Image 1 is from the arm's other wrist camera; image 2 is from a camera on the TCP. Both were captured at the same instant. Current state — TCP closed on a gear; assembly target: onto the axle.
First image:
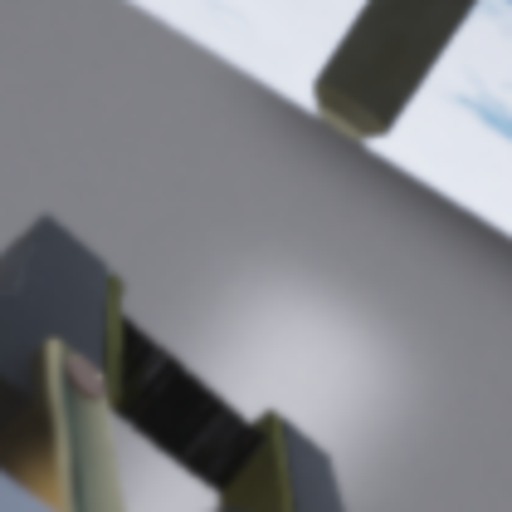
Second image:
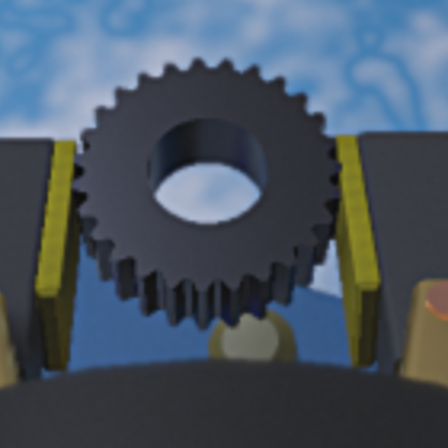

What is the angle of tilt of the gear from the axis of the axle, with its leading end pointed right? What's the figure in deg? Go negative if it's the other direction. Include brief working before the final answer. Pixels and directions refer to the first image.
Leading end at (187, 367)
10 mm back along its center line: (132, 433)
If it were straight, that would be at (140, 438)
The difference has a component of 9.0 px left
At about 8.5 px/mm, that's 9.0 / 8.5 = 1.1 mm
Its rear end leans asin(1.1 / 10) = 6° that way, so its leading end points right
Answer: 6
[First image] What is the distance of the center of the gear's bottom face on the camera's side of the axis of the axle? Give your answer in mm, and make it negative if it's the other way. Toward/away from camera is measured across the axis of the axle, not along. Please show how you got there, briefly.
The first image: leading end at (187, 367), axle at (339, 124)
The second image: leading end at (208, 213), axle at (250, 340)
Let g be the gap along the axis, d the offset away from the first image's camera, and s the offset to the right in the first image
s ≈ 0.9 mm
In the first image it looks 32.3 mm out along the axis: 0.98 g + 0.18 d = 32.3
In the second image it looks 13.2 mm out along the axis: 0.4 g + 0.89 d - 0.22 s = 13.2
Solving: g = 32.9 mm, d = 0.3 mm
Answer: -0.3
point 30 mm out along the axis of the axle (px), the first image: (193, 343)
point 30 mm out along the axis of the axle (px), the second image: (221, 224)
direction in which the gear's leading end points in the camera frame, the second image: [0.00, 0.47, 0.88]
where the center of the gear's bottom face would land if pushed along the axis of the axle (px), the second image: (241, 342)
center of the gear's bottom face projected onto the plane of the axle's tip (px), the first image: (346, 129)
